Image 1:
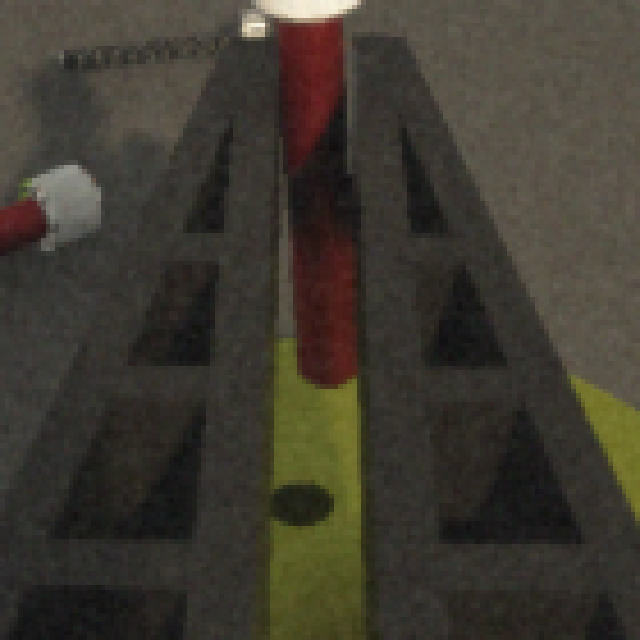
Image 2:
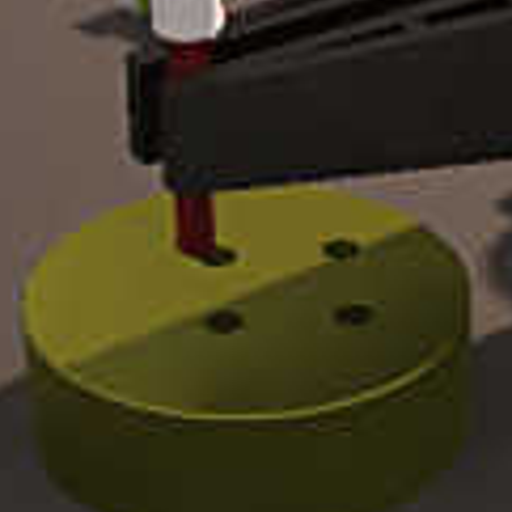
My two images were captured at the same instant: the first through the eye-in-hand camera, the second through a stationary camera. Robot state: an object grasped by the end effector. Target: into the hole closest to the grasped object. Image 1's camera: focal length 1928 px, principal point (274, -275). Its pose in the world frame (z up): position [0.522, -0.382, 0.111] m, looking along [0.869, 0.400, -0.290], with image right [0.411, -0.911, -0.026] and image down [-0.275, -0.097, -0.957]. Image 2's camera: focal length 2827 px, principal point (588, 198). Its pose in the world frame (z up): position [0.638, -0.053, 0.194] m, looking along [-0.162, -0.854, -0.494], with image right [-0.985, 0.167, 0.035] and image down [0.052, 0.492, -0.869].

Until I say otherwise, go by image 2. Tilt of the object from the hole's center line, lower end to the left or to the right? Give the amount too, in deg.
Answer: 0°

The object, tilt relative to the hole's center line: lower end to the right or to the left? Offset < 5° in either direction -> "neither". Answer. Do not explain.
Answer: neither

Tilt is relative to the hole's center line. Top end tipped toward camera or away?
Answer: toward

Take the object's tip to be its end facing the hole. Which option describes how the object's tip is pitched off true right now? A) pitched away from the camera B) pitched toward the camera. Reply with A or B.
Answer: A

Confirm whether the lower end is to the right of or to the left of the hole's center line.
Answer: Left

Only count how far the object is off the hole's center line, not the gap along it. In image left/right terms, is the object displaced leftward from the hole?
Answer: Yes

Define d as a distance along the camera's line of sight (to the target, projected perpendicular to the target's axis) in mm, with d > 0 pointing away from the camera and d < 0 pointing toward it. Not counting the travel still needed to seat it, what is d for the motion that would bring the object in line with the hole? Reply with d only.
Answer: -1.1

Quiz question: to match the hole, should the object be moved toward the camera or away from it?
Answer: Toward it
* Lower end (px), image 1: (329, 376)
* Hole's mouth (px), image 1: (300, 503)
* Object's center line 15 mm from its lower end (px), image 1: (318, 188)
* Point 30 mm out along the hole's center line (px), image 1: (290, 128)
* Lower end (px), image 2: (196, 251)
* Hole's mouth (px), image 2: (223, 322)
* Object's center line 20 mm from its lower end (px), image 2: (189, 99)
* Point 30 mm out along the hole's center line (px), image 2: (216, 93)
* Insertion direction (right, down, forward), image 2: [-0.04, 0.87, 0.49]
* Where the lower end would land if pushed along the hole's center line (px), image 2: (198, 318)
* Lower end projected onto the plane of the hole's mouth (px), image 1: (331, 483)
